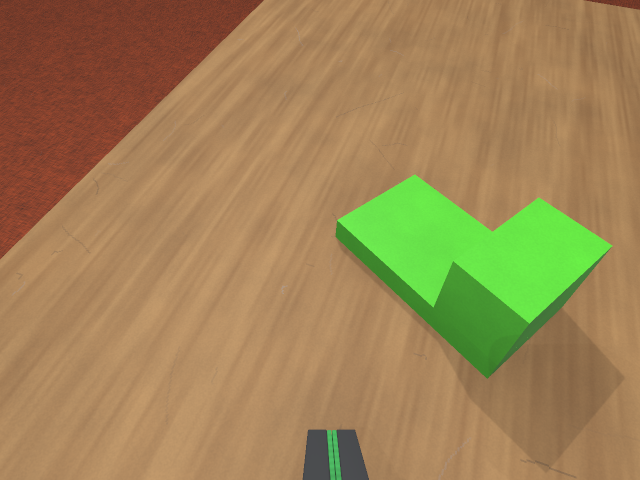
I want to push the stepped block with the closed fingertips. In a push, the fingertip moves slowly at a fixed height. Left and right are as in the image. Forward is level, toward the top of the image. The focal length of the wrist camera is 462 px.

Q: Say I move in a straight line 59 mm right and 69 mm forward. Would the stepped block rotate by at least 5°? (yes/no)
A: no
